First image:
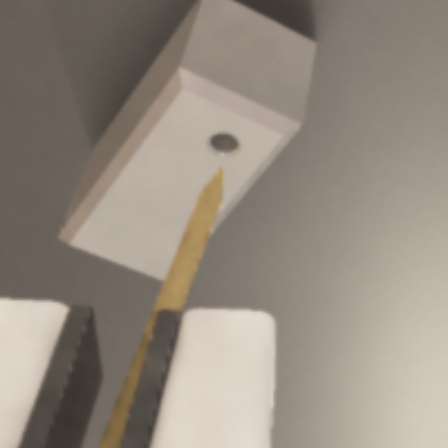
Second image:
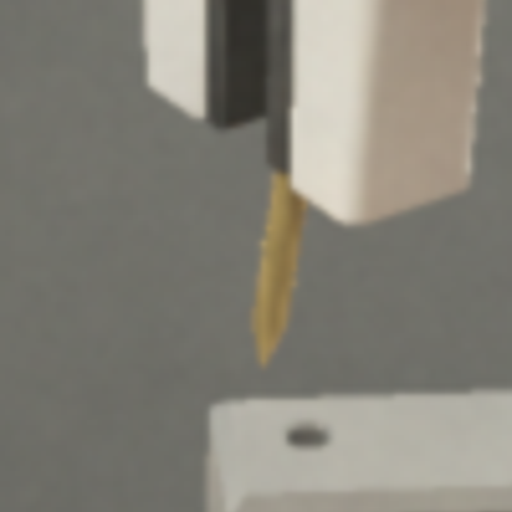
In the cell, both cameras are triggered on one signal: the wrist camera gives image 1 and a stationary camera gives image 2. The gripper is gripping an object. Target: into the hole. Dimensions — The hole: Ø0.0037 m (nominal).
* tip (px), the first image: x=222, y=168
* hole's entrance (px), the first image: x=223, y=145
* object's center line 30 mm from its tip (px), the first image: x=133, y=395
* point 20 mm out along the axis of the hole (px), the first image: x=191, y=268
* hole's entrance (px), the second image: x=307, y=434
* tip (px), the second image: x=263, y=364
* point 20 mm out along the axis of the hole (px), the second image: x=311, y=230
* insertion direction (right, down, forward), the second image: [0.05, 0.88, 0.48]
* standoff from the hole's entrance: 7.5 mm
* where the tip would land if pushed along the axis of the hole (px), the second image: x=262, y=440
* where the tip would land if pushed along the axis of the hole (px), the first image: x=233, y=125
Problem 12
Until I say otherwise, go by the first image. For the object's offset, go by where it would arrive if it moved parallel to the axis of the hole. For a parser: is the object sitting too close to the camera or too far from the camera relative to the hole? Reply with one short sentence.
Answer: It is too close to the camera.
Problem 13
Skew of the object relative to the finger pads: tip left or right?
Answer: right
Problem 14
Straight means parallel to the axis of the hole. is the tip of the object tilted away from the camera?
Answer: no
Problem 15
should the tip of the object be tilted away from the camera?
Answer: yes
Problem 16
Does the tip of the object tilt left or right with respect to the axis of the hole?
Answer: right
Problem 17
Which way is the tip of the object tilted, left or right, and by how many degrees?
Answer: Right, 6 degrees
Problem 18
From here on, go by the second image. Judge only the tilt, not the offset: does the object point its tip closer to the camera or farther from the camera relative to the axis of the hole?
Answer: farther
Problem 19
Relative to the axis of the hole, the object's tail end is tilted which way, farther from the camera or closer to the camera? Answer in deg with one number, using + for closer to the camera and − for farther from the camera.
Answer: 3
